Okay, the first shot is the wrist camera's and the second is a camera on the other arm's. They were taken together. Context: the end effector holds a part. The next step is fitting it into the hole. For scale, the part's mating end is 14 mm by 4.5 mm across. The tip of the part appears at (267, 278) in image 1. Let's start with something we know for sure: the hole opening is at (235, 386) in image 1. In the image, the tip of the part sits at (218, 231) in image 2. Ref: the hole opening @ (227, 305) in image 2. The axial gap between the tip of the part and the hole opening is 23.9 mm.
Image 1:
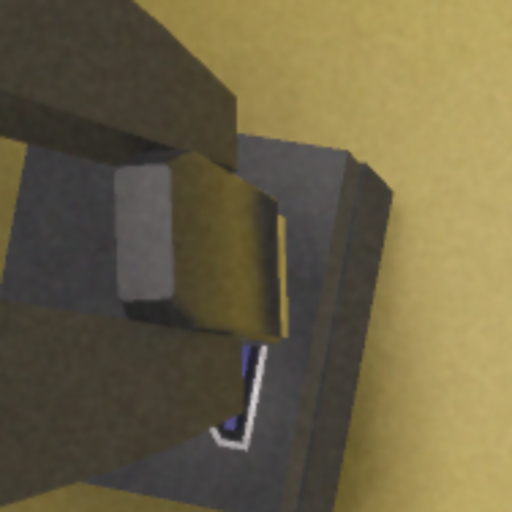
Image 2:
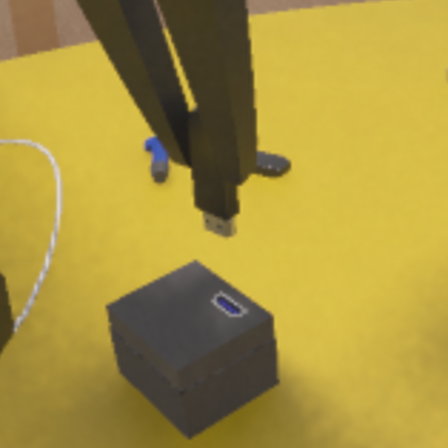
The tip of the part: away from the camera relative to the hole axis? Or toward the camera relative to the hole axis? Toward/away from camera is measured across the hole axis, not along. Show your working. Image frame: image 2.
Image 2: tip at (218, 231), hole at (227, 305)
Image 1: tip at (267, 278), hole at (235, 386)
Let g be the gap along the axis, d the offset away from image 2's camera, and s the offset to the right in image 2
s ≈ -1.1 mm
In image 2 it looks 27.8 mm out along the axis: 0.78 g + 0.62 d = 27.8
In image 1 it looks -13.1 mm across the axis (down is positive): -0.86 d + 0.51 s = -13.1
Solving: g = 24.1 mm, d = 14.6 mm
Answer: away
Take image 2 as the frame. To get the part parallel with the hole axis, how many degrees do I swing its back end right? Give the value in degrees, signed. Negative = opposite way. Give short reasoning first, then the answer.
Tip at (218, 231)
30 mm back along its center line: (213, 160)
If it were straight, that would be at (211, 159)
The difference has a component of 1.6 px right
At about 2.87 px/mm, that's 1.6 / 2.87 = 0.6 mm
Its back end leans asin(0.6 / 30) = 1° that way, so its tip points left
Answer: -1
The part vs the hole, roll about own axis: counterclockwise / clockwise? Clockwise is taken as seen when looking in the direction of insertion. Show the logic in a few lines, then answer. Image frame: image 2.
Across its tip, its midline runs from (204, 224) to (232, 237)
Matched to the hole, that would run from (206, 223) to (229, 239)
So it's rolled about 12° counterclockwise
Answer: counterclockwise
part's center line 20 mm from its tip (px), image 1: (225, 263)
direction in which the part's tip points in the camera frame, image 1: [0.20, 0.01, 0.98]
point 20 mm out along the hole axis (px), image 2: (223, 261)
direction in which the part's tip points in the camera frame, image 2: [-0.01, 0.75, 0.66]
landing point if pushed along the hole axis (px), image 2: (222, 282)
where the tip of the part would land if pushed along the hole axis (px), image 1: (308, 300)
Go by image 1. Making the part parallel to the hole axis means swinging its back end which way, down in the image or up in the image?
up
